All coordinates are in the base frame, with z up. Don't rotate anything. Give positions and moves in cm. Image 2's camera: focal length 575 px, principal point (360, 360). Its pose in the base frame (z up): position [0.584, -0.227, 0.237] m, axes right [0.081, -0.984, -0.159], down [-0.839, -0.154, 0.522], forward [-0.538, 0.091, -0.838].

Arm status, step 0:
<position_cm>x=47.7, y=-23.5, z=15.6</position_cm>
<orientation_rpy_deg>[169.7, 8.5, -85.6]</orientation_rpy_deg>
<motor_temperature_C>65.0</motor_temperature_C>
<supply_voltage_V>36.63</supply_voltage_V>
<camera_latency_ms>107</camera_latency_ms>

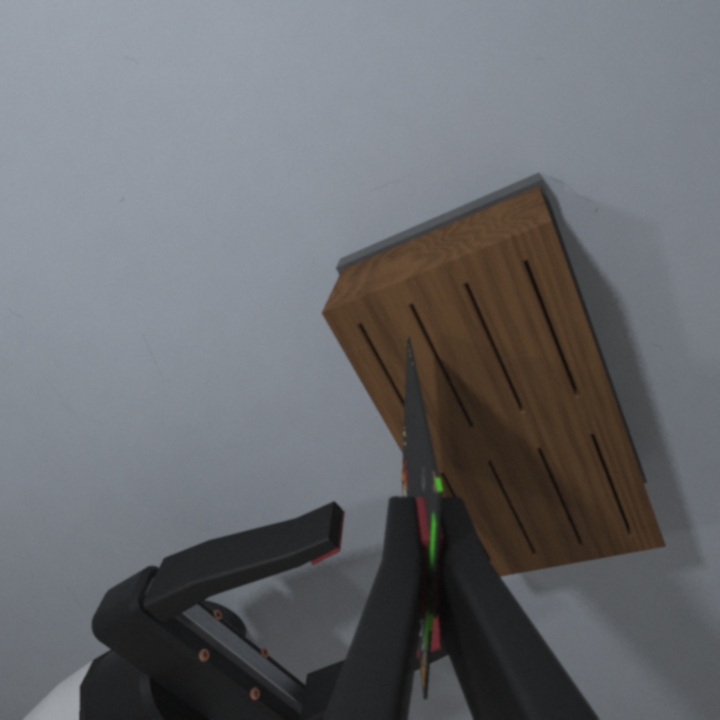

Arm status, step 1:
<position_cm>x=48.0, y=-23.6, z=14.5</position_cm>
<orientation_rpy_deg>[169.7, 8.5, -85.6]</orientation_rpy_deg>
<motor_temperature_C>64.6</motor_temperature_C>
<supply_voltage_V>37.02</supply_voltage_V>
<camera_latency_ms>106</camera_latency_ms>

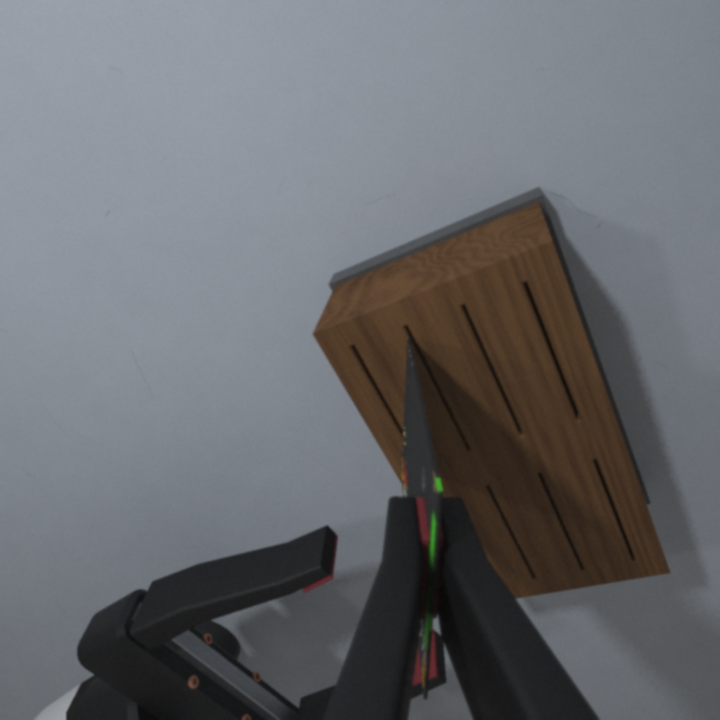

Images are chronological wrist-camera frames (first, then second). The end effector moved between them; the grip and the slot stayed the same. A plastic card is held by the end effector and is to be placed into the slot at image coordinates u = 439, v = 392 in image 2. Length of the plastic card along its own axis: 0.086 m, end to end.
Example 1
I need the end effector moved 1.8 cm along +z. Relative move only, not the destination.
x=0.0, y=0.0, z=1.8
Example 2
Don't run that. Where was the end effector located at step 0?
x=47.7, y=-23.5, z=15.6
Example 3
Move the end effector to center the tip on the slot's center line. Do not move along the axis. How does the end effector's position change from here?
x=0.7, y=-1.0, z=0.0
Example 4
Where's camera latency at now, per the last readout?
106 ms
